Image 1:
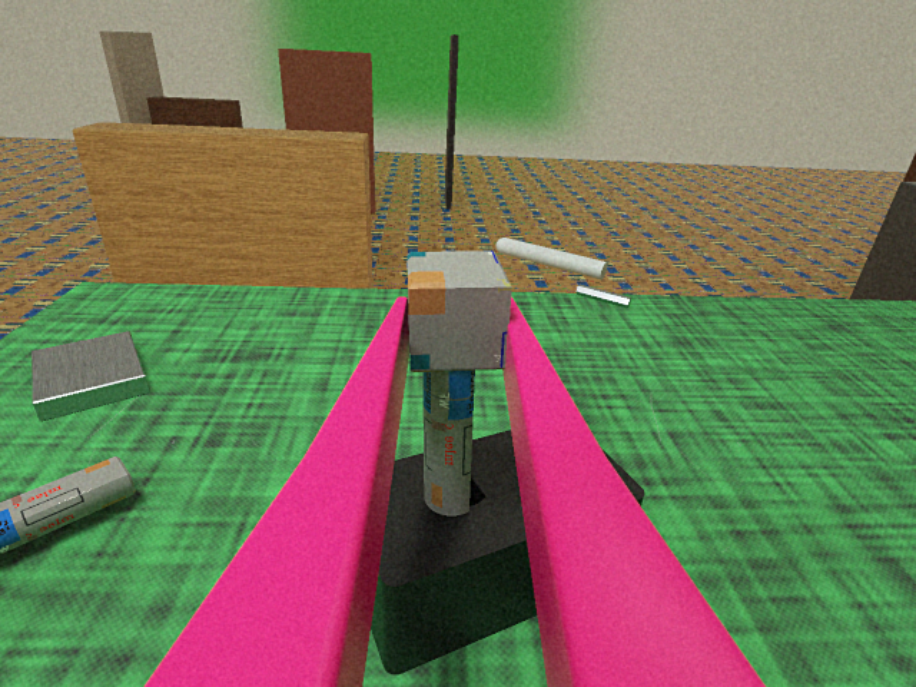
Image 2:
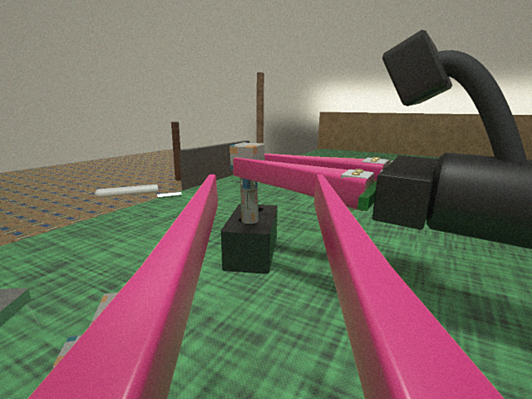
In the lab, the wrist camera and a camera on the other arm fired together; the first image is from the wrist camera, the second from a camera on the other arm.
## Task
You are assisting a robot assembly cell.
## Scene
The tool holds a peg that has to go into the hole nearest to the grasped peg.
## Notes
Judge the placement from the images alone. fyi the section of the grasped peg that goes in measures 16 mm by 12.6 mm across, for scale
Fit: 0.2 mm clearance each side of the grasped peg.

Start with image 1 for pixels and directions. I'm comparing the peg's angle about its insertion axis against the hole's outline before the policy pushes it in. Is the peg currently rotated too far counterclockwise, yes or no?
No.
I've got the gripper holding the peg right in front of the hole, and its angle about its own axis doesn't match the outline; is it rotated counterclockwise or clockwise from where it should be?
It's rotated 20° clockwise from where it should be.
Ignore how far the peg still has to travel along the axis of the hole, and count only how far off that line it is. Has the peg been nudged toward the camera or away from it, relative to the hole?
Toward it
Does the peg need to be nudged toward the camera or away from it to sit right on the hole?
Away from it
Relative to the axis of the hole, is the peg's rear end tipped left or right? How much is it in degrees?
2° left
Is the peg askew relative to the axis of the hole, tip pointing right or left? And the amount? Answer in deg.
2° right
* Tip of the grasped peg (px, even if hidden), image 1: [451, 497]
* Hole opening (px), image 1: [460, 485]
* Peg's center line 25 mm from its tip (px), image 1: [452, 429]
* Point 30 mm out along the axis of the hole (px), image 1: [466, 405]
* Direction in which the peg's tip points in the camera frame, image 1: [-0.02, 0.88, 0.47]
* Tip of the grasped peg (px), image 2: [250, 221]
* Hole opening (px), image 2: [247, 220]
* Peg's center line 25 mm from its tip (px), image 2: [249, 196]
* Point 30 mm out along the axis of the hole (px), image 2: [246, 189]
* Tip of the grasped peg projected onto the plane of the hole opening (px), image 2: [250, 222]
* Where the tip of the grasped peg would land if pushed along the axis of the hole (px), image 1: [451, 498]
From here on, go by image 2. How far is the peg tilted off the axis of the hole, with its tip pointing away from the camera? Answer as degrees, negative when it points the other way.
1
